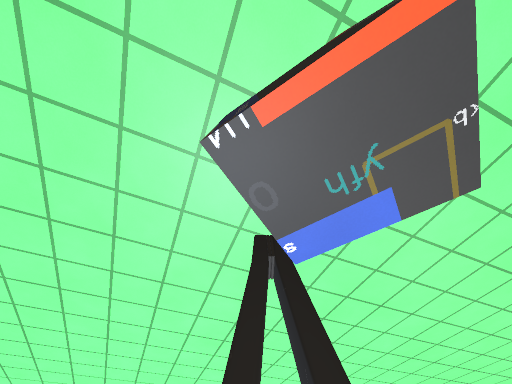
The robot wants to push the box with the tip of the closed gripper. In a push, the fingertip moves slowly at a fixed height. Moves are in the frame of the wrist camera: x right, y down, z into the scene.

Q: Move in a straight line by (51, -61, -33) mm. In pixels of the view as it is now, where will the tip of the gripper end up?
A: (361, 157)

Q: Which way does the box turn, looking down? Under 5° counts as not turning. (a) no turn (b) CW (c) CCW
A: c

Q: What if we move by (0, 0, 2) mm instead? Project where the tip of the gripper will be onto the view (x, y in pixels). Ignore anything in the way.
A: (268, 245)

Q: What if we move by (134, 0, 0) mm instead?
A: (446, 246)

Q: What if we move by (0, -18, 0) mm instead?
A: (268, 221)
